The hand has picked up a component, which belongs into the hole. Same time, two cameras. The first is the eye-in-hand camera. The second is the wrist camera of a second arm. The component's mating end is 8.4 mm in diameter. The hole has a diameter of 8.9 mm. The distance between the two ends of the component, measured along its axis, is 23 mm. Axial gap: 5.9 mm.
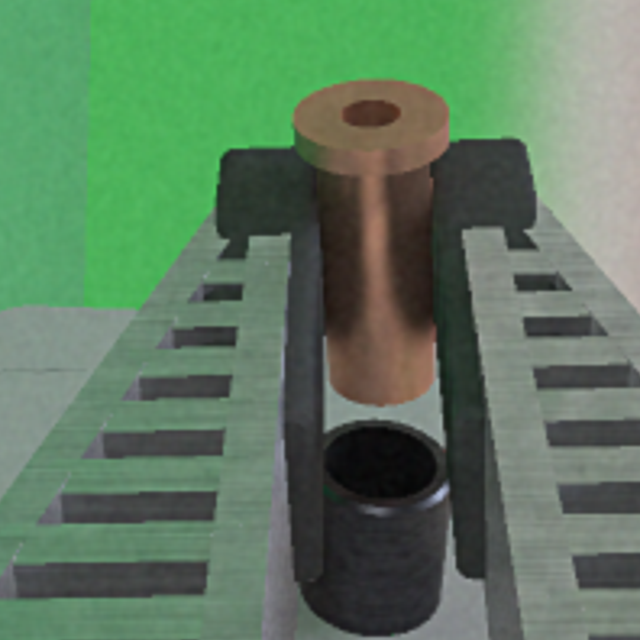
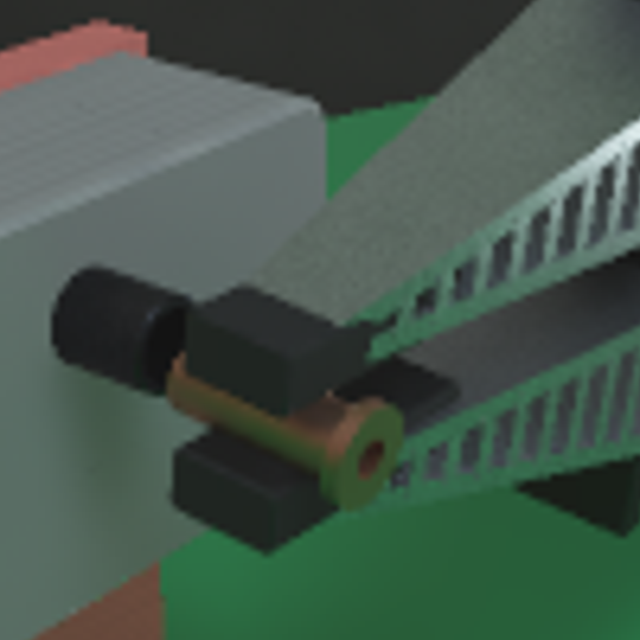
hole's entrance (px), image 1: x=380, y=461
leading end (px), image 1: x=381, y=373
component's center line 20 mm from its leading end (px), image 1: x=372, y=149
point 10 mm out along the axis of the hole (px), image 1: x=389, y=356
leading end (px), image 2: x=193, y=374
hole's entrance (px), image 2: x=172, y=346
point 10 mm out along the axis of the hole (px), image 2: x=244, y=372
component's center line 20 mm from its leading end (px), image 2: x=346, y=447
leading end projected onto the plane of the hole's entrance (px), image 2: x=150, y=358
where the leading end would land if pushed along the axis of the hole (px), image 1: x=376, y=433
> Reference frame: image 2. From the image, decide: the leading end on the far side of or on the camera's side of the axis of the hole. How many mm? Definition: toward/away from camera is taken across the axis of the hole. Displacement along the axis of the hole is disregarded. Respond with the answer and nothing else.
camera's side, 2.8 mm
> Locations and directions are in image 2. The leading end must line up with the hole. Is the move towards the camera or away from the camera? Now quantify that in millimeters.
away, 2.8 mm
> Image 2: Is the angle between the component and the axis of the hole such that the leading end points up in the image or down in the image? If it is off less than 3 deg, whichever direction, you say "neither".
up
